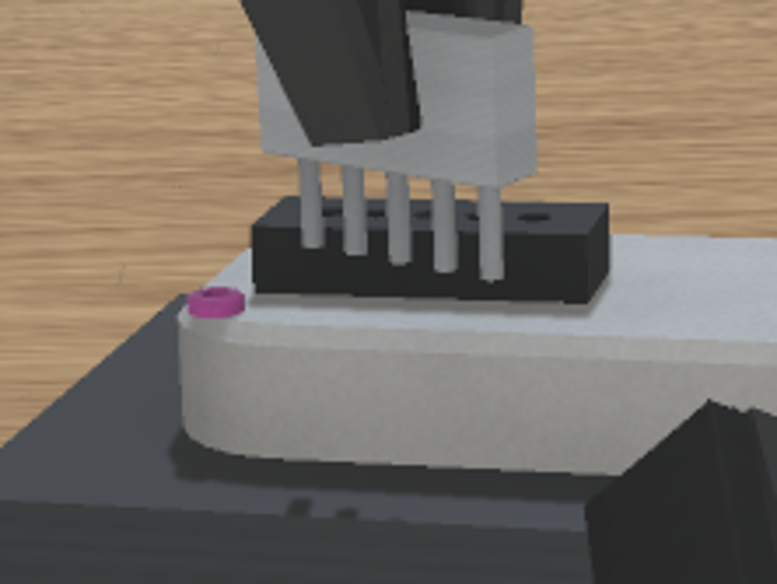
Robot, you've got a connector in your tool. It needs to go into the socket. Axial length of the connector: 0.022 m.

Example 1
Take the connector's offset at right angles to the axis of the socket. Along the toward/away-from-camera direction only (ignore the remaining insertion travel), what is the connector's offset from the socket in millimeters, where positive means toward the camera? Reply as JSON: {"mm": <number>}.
{"mm": 18.5}

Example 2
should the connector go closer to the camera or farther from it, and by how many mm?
farther from the camera, 18.5 mm

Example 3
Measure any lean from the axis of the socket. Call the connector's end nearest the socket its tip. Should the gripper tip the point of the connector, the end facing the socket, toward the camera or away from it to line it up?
Toward the camera

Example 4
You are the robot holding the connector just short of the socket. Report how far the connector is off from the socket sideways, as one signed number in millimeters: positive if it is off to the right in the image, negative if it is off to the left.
-2.9 mm

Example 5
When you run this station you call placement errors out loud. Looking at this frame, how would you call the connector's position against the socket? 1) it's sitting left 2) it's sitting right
1
